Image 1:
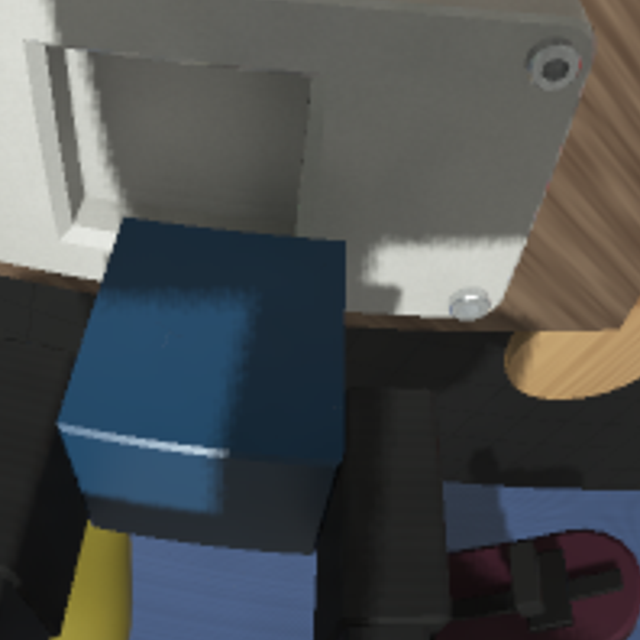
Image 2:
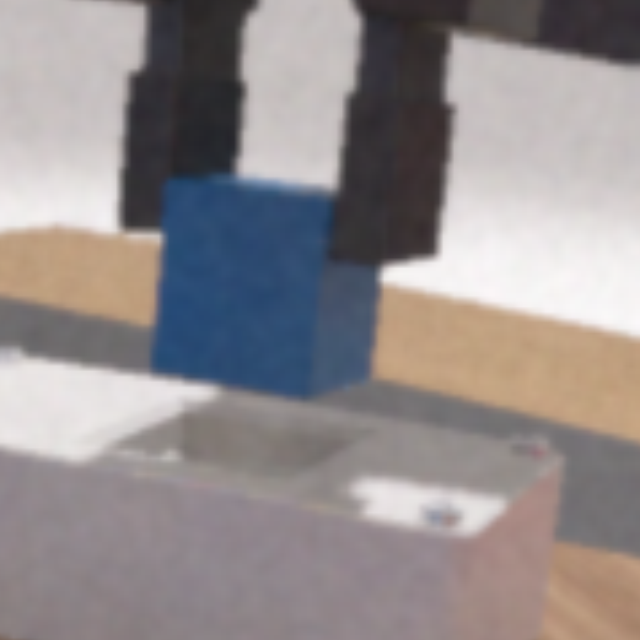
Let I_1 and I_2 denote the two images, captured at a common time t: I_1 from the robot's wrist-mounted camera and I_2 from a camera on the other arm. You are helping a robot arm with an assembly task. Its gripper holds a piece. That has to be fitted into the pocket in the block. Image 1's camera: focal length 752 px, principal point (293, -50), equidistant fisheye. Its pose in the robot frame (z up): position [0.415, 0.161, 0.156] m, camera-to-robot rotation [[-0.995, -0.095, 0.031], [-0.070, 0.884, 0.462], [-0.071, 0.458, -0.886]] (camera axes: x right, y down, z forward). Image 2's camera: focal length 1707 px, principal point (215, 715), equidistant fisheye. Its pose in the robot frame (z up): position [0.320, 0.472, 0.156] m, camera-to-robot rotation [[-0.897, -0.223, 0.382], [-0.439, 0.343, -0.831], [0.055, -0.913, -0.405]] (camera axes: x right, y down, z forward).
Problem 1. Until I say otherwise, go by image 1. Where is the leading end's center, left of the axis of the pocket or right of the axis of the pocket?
right
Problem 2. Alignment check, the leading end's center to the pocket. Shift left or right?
left
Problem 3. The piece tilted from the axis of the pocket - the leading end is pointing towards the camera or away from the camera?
away
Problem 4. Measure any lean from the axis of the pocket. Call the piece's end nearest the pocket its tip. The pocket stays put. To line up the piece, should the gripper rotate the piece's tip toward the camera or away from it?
Rotate the tip 3° toward the camera.
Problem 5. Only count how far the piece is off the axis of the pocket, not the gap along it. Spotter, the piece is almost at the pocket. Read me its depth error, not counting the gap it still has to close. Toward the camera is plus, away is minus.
-7 mm
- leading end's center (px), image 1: (231, 297)
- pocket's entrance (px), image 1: (174, 172)
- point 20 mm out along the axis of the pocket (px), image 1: (140, 294)
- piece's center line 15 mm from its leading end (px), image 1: (215, 396)
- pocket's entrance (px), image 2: (228, 434)
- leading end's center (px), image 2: (263, 376)
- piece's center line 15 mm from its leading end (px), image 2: (273, 278)
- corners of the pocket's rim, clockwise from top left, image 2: (88, 440), (183, 400), (361, 430), (280, 475)
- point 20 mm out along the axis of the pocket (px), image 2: (236, 311)
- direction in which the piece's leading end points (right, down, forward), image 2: [-0.09, 0.93, 0.36]
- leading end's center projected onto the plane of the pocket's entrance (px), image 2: (258, 455)
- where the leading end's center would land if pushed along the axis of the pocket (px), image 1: (242, 225)
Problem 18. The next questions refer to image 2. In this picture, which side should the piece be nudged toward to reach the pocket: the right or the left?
It should be nudged toward the left.
